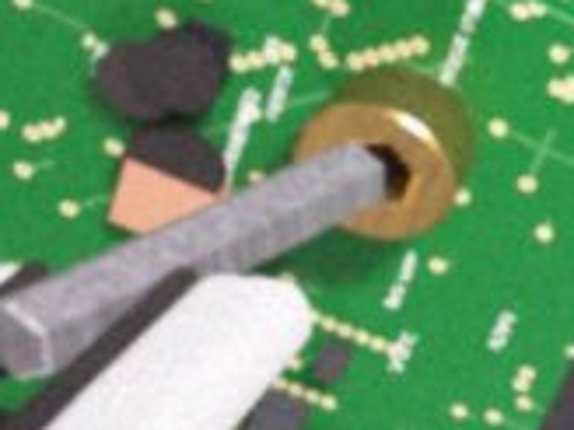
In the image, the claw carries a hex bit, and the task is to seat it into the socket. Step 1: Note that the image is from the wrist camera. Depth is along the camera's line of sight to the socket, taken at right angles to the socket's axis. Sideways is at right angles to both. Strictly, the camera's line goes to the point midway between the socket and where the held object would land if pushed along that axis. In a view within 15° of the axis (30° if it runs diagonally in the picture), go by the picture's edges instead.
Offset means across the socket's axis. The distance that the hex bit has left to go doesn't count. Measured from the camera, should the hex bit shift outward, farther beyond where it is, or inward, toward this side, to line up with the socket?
Outward
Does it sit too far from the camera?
No.
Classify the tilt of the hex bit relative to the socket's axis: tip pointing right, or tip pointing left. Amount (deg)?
18 degrees right
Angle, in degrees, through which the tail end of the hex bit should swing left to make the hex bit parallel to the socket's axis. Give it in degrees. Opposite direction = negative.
-18
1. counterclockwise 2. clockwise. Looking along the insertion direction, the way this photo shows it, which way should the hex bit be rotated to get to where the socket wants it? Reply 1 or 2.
2
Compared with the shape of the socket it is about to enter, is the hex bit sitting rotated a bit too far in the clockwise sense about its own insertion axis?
No
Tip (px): (359, 172)
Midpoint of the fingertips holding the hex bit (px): (121, 296)
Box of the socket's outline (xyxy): [336, 146, 410, 204]
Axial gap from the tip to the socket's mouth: 6 mm
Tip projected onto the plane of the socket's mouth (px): (385, 134)
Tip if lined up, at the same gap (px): (347, 214)
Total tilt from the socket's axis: 19 degrees
